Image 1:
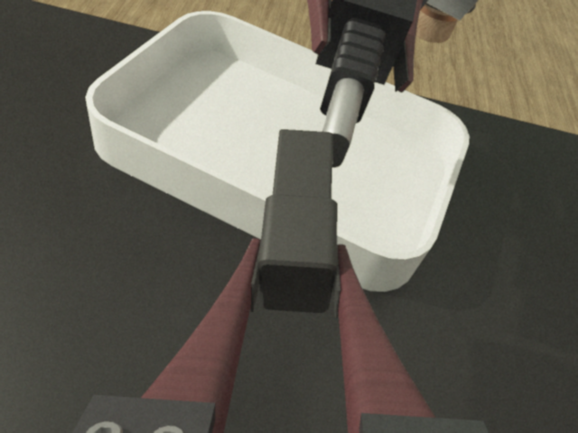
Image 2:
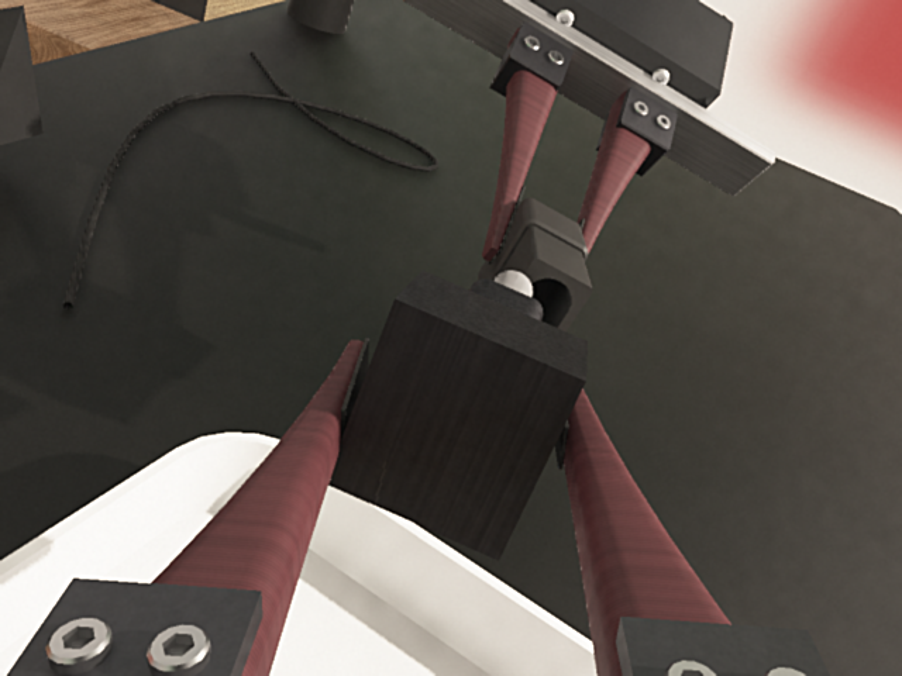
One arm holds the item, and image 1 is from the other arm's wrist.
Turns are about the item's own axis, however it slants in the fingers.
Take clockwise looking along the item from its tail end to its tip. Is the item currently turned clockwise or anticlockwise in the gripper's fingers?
Clockwise
